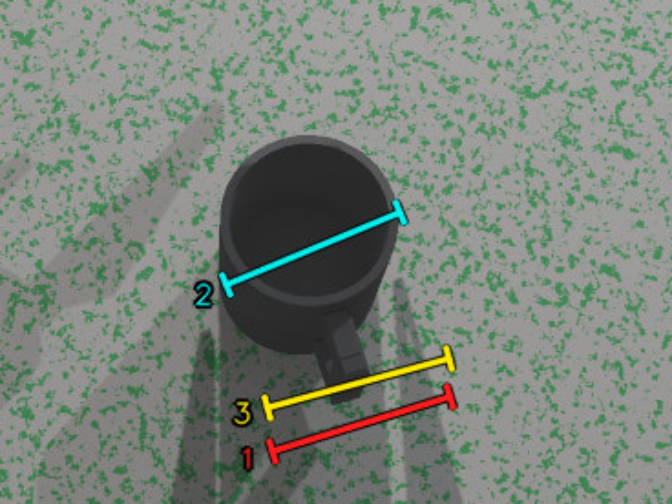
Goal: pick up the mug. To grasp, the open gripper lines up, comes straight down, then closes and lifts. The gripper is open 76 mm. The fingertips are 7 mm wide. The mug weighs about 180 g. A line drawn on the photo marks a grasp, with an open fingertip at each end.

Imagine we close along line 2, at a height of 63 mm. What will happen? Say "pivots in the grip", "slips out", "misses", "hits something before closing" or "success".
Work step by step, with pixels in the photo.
Open fingertips: (226, 284) and (399, 212)
Way in: clear.
The fingers overlap it by 19 mm from their tips.
Width at the pads: 68 mm
Once gripped, the pads press on it about 10° from head-on.
Weight: about 180 g
Center of mass: (307, 268), 2 mm horizontally from the middle of where it's gripped
The pads can hold that.
Answer: success
